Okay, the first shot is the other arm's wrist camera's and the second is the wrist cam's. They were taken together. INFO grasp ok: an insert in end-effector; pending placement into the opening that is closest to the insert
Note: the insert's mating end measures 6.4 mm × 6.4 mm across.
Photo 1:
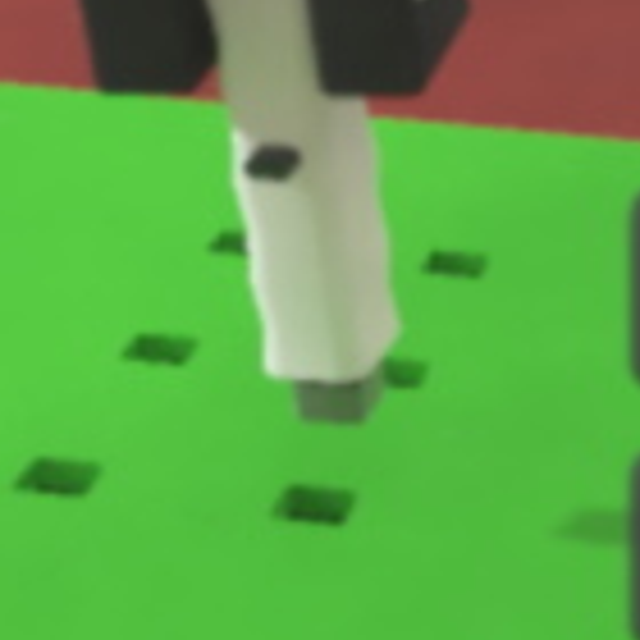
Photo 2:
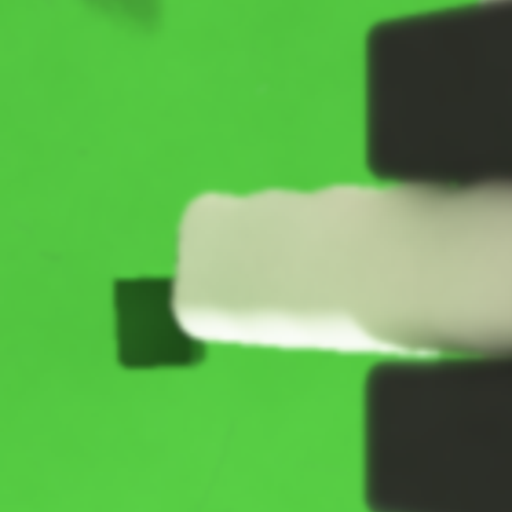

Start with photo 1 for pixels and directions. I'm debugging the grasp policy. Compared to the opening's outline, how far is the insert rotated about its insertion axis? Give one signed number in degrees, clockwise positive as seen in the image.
7°
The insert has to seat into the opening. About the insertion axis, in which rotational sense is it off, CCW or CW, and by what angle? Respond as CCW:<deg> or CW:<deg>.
CW:7
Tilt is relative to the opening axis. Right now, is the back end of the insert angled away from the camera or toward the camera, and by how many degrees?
Toward the camera, 4 degrees
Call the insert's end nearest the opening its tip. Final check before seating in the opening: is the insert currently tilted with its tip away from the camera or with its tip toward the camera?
It is tilted with its tip 4° away from the camera.
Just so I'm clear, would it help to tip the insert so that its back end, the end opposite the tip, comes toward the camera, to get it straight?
No
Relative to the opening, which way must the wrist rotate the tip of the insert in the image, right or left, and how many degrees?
Left, 7 degrees
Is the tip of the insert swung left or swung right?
It's swung right.
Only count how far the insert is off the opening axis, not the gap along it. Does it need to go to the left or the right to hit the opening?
left
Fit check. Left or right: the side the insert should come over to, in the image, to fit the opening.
Left
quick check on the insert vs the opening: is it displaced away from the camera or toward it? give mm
toward the camera, 1.2 mm
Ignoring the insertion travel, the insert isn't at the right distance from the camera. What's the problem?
It's too close to the camera.
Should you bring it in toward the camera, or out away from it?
Out away from it
